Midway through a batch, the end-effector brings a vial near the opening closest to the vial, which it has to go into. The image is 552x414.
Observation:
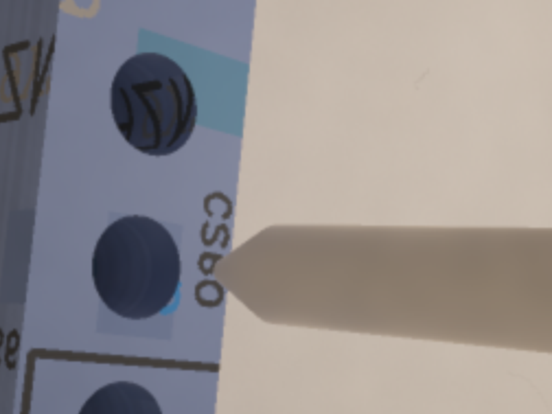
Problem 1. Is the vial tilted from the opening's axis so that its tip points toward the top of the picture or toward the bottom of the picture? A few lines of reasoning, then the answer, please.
Tip at (222, 271)
30 mm back along its center line: (453, 284)
If it were straight, that would be at (452, 271)
The difference has a component of 13.4 px toward the bottom of the picture
At about 12.25 px/mm, that's 13.4 / 12.25 = 1.1 mm
Its back end leans asin(1.1 / 30) = 2° that way, so its tip points toward the top of the picture
=> up
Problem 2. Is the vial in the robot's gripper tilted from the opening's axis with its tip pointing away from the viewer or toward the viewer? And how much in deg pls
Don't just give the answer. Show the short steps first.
If it were straight, the vial would be seen about 38° from end-on
It's seen about 39° from end-on
Its back end leans 39 - 38 = 1° away from the viewer, so its tip points toward the viewer
=> 1° toward
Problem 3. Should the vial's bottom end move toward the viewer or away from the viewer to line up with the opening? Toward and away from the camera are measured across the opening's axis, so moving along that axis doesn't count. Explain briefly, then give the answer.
Tip at (222, 271), opening at (137, 267)
Gap along the axis ≈ 9.2 mm
Pushed straight in, it lands at (168, 271)
Its miss has a component of 30.4 px away from the viewer
Scale that way ≈ 8.07 px/mm
Offset = 30.4 / 8.07 = 3.8 mm
=> toward
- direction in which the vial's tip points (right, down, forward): [-0.73, -0.05, 0.68]
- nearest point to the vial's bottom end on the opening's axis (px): (192, 267)
